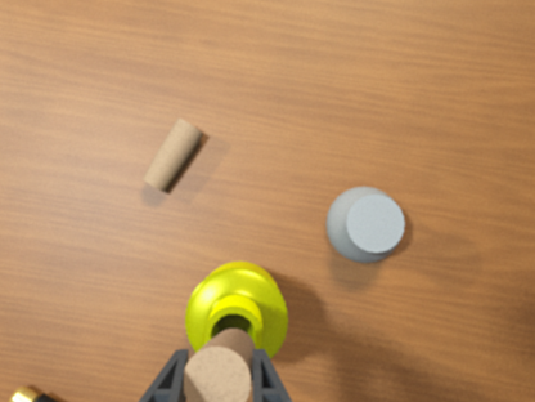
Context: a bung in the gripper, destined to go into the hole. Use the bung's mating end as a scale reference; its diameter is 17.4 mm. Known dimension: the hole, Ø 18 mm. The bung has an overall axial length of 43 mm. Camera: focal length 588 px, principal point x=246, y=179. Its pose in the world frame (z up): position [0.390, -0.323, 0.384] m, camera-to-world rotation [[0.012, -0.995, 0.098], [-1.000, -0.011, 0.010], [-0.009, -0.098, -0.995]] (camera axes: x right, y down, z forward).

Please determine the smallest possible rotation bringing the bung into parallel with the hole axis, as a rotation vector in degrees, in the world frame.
[4, 0, 0]
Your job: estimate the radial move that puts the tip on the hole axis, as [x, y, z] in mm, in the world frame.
[-0.6, 1.1, 0.0]
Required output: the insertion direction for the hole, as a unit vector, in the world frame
[0.00, 0.00, -1.00]
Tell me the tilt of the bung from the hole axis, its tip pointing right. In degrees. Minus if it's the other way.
4
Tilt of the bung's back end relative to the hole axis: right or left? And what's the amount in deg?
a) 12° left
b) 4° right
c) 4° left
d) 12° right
c
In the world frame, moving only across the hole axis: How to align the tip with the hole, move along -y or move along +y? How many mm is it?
+y, 1.1 mm
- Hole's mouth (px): x=233, y=336
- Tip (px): x=233, y=350
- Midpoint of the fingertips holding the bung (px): x=220, y=364
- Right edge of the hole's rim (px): x=256, y=336
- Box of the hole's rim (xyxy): [210, 313, 255, 360]
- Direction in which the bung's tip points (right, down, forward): [0.08, 0.10, 0.99]
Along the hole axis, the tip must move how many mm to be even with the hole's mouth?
Hard to tell when looking along the axis: roughly 25 to 50 mm. A look from the side would settle it.
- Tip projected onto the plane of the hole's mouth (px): x=236, y=335
